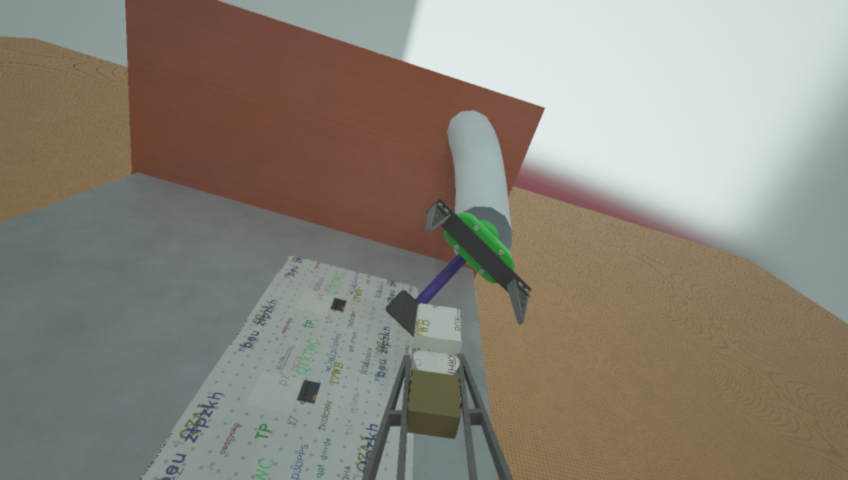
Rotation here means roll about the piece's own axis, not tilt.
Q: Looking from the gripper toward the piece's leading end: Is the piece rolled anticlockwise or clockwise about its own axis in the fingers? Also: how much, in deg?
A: clockwise, 9°

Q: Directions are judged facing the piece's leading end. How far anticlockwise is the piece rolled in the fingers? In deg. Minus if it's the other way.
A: 9

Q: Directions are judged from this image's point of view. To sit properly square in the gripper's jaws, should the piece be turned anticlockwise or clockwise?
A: anticlockwise

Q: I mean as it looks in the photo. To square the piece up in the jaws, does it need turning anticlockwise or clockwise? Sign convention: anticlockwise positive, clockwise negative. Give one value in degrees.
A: 9
